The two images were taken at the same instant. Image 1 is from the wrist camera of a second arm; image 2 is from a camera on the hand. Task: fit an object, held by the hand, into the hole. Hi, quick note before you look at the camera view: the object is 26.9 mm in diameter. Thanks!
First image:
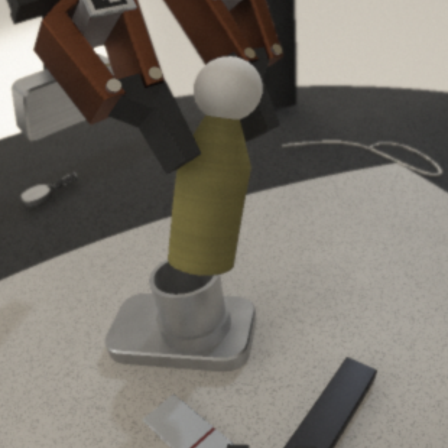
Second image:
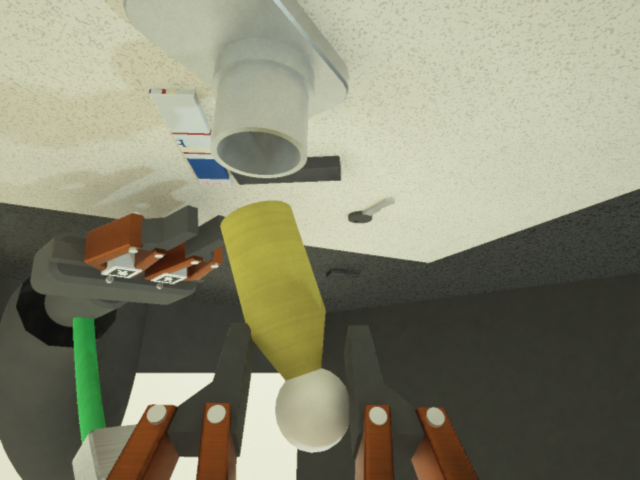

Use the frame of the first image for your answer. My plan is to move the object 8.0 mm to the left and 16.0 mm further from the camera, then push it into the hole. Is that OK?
No. Swing the object's tail end 15.8 degrees to the left and 11.2 degrees nearer to the camera, pivoting on its leading end. Then make that move, and push it straight in.
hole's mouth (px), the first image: (183, 274)
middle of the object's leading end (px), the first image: (200, 261)
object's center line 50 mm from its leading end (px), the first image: (219, 136)
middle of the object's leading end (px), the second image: (256, 217)
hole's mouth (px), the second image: (259, 155)
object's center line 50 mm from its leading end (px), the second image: (296, 351)
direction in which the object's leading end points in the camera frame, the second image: [-0.31, -0.90, 0.31]
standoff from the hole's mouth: 15.9 mm
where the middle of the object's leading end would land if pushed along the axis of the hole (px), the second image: (259, 179)
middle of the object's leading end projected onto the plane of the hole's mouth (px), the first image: (206, 292)

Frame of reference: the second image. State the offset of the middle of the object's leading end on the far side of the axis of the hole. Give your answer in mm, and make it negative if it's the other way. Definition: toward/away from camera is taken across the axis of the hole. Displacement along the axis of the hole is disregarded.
17.9

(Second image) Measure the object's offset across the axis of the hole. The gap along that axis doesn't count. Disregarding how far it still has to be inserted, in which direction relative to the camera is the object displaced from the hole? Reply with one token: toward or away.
away
